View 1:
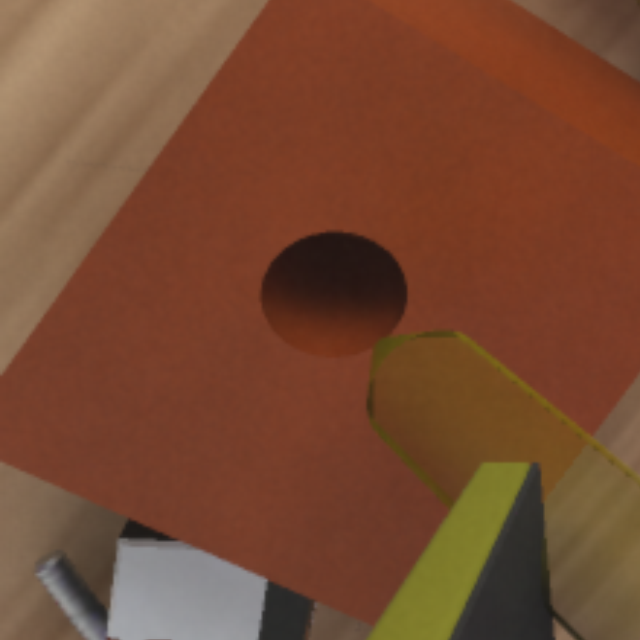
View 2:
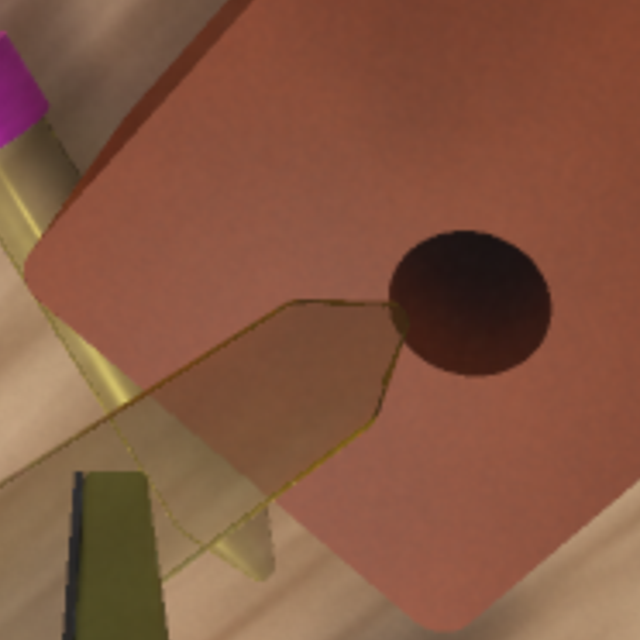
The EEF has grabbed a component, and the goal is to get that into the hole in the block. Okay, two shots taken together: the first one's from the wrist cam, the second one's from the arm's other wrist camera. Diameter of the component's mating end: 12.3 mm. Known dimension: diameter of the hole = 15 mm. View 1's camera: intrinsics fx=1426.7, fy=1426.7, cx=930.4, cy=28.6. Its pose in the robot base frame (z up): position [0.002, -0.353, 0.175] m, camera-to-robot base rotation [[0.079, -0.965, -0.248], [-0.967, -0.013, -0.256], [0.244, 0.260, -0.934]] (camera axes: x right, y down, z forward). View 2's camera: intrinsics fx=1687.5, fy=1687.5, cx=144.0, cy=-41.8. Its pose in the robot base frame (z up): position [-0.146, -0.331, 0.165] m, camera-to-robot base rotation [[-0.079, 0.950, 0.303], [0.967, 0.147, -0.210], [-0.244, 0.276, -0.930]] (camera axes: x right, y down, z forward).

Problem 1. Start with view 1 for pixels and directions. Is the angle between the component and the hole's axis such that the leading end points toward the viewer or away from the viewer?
Away
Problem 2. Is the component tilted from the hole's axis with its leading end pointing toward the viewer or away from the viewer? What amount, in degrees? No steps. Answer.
Away, 11 deg
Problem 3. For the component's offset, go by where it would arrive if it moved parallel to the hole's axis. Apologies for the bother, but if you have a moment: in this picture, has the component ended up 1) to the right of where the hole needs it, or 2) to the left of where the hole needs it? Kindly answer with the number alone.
1
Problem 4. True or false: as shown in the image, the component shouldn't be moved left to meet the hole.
False
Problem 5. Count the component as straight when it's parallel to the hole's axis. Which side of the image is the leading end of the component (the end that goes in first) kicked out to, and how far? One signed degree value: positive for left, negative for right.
25°
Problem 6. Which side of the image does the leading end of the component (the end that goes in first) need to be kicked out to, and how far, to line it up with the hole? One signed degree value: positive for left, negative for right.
-25°
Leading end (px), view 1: [386, 350]
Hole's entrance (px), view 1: [335, 295]
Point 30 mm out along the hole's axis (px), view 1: [286, 440]
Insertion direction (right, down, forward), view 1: [-0.24, -0.26, 0.93]
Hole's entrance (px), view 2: [469, 304]
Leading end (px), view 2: [394, 318]
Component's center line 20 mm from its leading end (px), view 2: [255, 413]
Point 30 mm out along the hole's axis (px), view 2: [443, 487]
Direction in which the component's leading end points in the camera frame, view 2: [0.66, -0.23, 0.72]
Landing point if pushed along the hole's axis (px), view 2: [405, 271]
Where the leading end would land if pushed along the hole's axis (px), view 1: [395, 311]
